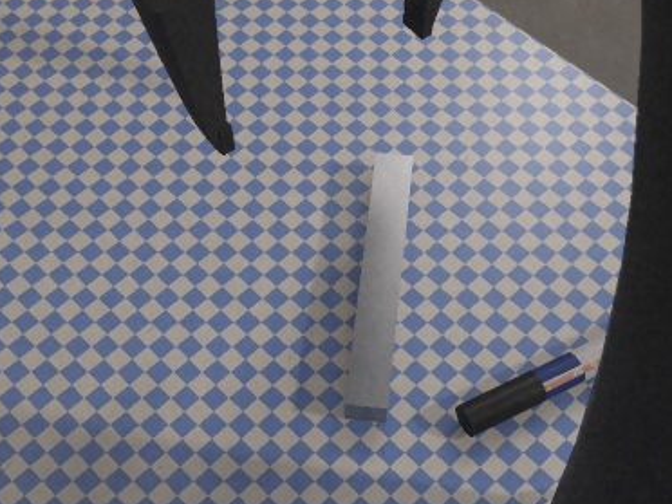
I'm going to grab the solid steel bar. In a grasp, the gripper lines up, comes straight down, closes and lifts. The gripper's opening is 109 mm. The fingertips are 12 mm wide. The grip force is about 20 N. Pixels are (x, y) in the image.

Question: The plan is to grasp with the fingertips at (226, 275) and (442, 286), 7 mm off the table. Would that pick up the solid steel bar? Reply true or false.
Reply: true
